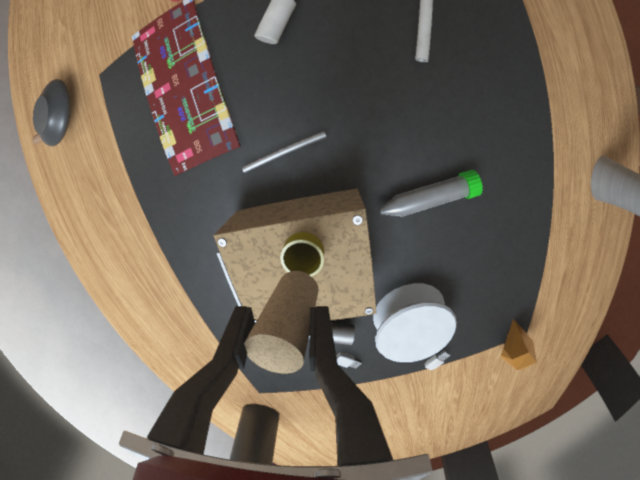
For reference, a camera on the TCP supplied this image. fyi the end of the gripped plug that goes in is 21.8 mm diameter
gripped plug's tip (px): (298, 287)
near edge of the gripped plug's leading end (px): (301, 271)
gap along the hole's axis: 27 mm
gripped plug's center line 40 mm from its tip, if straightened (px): (287, 349)
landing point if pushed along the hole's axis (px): (303, 260)

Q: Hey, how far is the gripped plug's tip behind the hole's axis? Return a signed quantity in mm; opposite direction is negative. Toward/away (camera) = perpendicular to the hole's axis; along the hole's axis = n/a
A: 0

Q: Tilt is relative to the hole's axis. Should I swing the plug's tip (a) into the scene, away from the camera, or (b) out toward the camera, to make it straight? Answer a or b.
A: a

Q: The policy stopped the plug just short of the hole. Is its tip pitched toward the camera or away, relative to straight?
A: Its tip is pitched toward the camera.

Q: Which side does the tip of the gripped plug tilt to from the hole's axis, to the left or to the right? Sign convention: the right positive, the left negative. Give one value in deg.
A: 6

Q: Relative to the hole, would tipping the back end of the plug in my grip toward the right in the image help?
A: Yes
